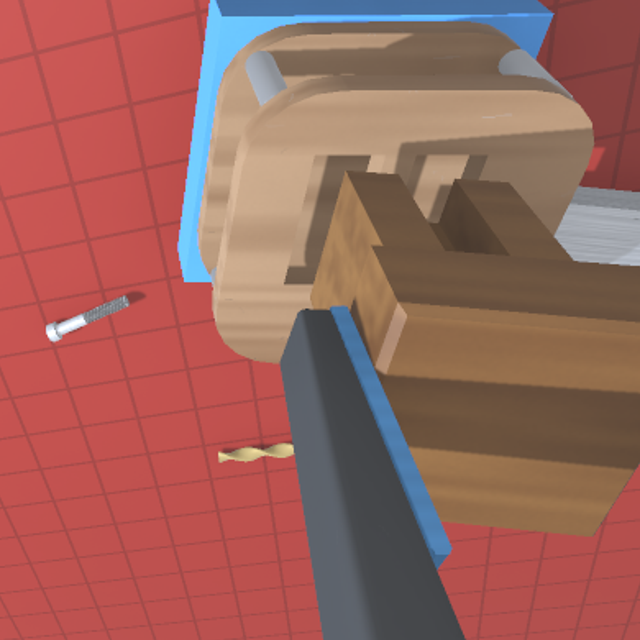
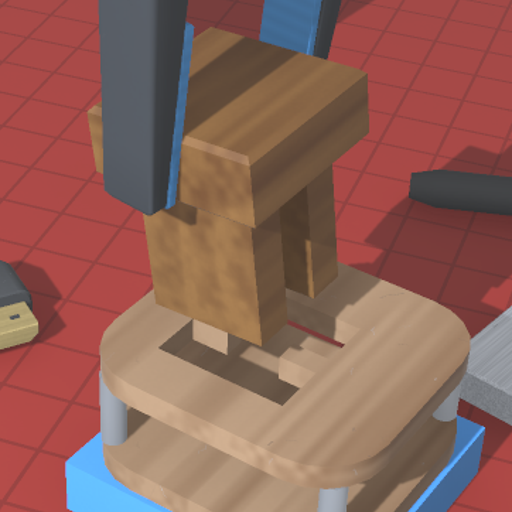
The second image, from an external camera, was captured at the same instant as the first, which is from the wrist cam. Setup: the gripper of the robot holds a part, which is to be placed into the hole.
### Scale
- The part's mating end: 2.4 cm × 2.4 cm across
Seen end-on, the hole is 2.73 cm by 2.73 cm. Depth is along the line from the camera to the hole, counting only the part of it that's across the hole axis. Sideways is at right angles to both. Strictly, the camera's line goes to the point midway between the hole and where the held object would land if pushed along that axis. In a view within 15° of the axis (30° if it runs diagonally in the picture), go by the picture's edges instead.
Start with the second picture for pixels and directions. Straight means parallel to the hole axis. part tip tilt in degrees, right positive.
7
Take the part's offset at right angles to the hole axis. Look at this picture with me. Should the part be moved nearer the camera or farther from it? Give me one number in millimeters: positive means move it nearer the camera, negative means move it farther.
+2 mm
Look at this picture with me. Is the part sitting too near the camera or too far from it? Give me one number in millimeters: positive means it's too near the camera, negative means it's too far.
-2 mm
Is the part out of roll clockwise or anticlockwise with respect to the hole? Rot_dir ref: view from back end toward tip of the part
Clockwise
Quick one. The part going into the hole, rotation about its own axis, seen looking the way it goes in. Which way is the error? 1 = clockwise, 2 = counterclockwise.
1
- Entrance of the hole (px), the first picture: [379, 224]
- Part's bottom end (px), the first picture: [402, 240]
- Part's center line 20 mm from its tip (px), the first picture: [442, 315]
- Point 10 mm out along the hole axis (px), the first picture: [398, 260]
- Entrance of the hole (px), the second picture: [260, 338]
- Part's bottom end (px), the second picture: [248, 293]
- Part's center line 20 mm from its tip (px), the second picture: [239, 203]
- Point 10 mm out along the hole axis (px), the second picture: [263, 295]
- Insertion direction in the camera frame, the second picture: [-0.06, 0.80, 0.60]
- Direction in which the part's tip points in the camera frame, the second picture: [0.06, 0.79, 0.61]
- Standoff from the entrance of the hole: 9 mm
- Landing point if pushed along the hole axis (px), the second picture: [246, 331]
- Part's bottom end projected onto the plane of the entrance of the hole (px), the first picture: [384, 208]
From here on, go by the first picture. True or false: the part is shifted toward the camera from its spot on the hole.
True
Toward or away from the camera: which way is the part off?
Toward the camera
